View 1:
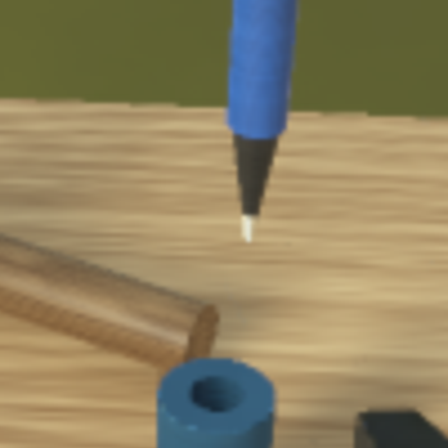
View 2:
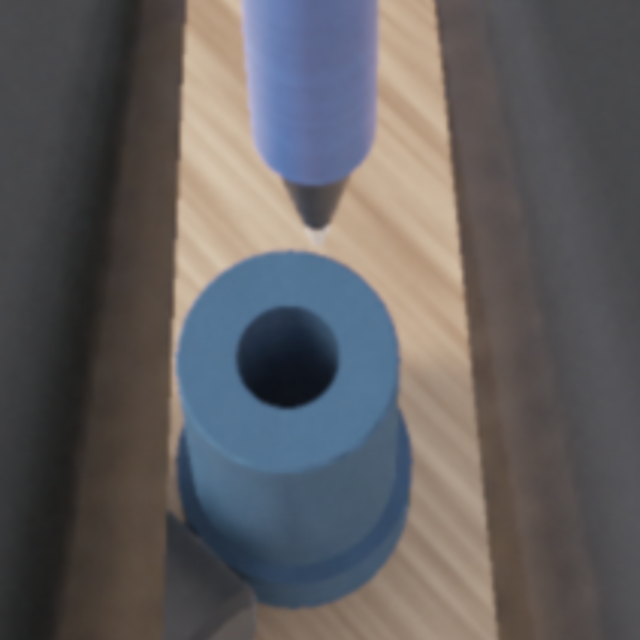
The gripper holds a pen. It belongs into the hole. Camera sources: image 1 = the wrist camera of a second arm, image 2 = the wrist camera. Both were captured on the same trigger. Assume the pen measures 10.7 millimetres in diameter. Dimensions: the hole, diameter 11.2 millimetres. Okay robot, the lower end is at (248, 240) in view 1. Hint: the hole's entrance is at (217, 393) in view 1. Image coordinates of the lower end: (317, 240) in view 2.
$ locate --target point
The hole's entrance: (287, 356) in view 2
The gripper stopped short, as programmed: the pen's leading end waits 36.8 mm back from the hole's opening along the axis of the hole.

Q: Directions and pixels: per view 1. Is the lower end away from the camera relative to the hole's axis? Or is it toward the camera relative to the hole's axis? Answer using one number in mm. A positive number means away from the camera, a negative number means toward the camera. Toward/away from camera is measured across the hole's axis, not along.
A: 1
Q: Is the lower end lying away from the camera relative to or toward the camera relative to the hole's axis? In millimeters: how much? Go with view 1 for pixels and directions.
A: away, 1 mm
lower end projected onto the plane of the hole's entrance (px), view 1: (237, 391)
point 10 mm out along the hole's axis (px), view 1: (219, 355)
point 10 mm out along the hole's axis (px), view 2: (285, 322)
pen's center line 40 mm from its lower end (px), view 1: (262, 41)
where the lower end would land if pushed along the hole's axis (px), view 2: (321, 378)
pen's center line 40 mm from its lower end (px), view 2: (311, 42)
